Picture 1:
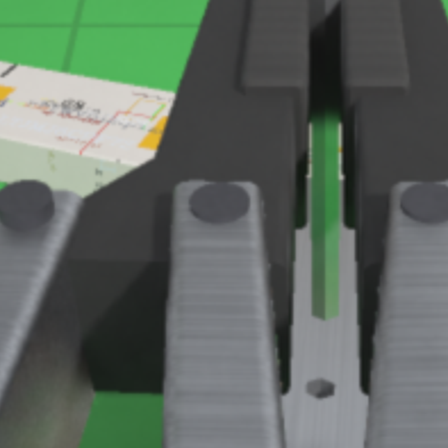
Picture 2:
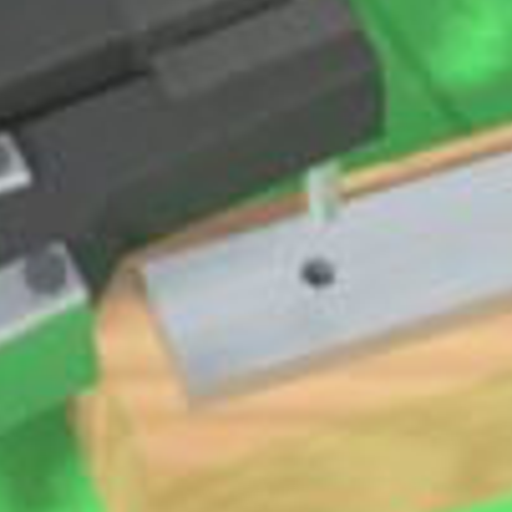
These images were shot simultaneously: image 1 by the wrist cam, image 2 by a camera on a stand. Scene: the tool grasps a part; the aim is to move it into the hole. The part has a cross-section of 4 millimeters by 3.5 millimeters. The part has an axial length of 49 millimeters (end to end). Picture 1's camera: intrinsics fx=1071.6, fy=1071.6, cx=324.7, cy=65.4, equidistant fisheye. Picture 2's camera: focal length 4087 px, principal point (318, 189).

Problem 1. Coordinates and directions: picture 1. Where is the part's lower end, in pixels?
(325, 311)

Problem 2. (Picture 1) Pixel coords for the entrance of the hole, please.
(320, 388)

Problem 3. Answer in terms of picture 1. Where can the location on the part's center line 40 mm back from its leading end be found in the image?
(325, 42)

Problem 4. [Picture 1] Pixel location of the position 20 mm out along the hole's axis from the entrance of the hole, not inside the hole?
(328, 273)

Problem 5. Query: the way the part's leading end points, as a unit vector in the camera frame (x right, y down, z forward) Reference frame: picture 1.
[0.00, 0.87, 0.50]

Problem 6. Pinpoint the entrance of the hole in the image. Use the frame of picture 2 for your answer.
(318, 273)

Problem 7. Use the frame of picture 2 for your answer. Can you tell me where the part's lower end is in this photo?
(325, 211)

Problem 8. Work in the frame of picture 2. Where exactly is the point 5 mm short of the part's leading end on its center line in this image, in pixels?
(323, 188)

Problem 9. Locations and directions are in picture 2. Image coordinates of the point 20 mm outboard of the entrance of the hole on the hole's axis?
(329, 183)

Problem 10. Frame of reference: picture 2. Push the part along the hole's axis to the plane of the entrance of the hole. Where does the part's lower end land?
(318, 272)

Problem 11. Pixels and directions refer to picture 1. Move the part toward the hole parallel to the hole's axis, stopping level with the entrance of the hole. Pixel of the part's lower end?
(319, 388)

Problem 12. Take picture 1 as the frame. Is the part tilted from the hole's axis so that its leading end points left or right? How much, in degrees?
Right, 3°

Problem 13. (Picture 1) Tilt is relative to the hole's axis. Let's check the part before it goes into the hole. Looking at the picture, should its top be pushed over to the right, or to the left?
Right

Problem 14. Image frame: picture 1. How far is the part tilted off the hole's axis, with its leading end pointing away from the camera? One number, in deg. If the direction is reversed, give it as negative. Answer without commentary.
5

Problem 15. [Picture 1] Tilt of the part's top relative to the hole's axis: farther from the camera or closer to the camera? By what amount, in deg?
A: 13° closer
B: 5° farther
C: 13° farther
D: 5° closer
D

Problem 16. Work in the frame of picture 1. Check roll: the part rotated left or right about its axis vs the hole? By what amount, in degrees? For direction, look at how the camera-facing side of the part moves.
Hard to tell from this view: probably between 14° left and 14° right. A closer look or another angle would help.
